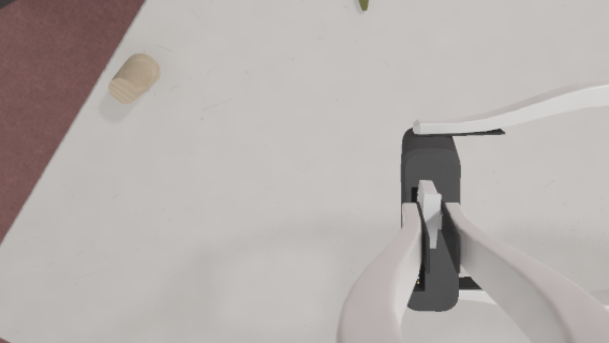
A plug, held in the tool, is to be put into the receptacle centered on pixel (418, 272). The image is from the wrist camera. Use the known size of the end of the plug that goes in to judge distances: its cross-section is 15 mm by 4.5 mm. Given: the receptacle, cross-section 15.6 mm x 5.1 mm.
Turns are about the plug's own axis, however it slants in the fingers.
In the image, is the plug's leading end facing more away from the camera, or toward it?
away
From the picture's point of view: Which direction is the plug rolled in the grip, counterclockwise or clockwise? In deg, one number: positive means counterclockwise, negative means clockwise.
-5.8
